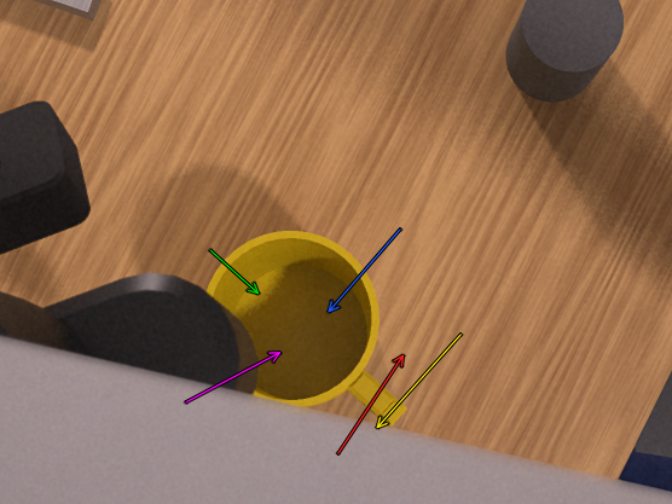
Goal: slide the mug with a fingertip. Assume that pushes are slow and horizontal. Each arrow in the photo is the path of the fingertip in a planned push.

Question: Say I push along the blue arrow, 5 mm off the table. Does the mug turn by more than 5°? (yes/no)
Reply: no
